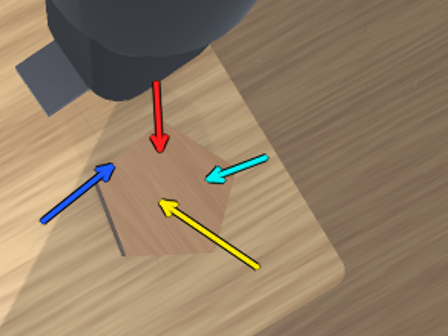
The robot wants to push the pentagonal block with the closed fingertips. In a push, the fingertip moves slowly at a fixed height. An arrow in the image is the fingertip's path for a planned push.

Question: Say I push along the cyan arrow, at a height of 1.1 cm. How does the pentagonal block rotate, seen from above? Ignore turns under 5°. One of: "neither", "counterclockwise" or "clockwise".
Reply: neither
